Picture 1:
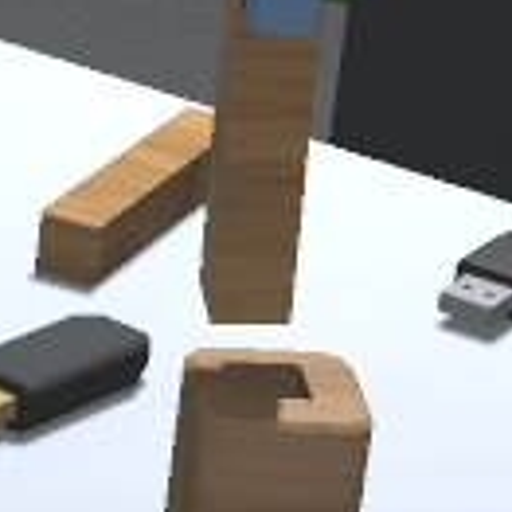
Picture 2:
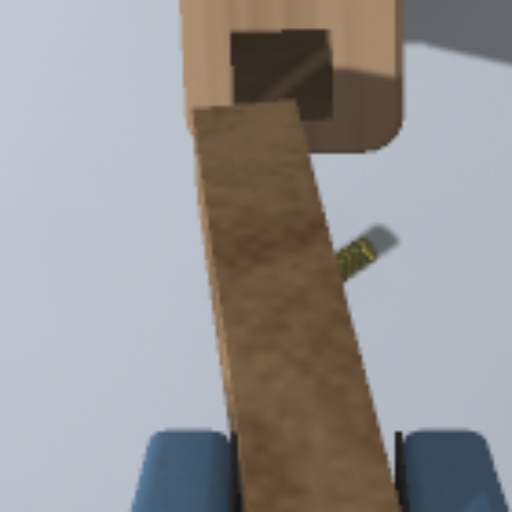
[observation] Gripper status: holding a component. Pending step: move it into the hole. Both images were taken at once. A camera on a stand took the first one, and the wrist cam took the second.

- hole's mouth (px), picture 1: (266, 380)
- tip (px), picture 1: (244, 305)
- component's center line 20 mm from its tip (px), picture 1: (254, 198)
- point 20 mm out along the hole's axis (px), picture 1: (281, 268)
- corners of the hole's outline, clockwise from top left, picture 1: (220, 360), (300, 364), (313, 399), (232, 396)
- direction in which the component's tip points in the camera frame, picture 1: [-0.13, 0.85, 0.52]
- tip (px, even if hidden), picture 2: (245, 146)
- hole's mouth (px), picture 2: (281, 75)
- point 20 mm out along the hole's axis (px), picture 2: (282, 151)
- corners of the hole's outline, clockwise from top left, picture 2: (229, 30), (331, 29), (333, 119), (233, 120)
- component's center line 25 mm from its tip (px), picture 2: (268, 265)
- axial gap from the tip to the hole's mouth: 11 mm
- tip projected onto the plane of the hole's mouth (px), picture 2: (246, 104)
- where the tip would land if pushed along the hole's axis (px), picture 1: (236, 366)
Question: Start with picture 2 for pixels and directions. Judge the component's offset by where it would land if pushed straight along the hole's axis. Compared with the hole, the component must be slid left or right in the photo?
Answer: Right
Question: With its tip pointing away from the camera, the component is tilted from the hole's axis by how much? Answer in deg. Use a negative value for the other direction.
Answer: -3
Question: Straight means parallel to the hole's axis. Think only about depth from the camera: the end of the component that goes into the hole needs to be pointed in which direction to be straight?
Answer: Away from the camera
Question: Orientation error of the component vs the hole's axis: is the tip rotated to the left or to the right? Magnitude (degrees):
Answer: left, 7°
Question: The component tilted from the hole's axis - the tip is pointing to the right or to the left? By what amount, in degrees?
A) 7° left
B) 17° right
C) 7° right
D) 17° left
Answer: A
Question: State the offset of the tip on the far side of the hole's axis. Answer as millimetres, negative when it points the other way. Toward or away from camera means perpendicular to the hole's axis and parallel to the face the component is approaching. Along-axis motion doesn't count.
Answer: +5
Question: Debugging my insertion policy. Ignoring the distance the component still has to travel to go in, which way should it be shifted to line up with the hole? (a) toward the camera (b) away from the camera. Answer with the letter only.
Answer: a
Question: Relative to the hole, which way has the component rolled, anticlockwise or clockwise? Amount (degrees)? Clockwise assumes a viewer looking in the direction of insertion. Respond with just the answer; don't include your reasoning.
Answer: 0°
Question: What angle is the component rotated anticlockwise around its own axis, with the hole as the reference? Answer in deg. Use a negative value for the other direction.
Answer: 0
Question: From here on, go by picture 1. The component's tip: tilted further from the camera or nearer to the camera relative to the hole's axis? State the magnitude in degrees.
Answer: further, 8°
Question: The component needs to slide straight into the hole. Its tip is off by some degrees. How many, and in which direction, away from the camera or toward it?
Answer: 8 degrees, away from the camera.
